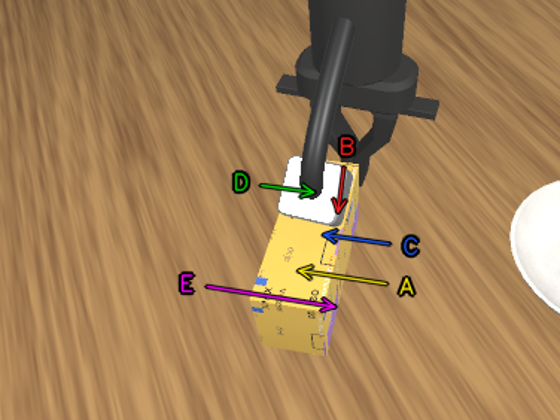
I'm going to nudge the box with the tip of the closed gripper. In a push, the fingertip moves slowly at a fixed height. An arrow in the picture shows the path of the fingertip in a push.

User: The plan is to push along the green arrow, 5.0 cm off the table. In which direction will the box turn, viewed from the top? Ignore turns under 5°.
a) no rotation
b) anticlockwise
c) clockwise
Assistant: c
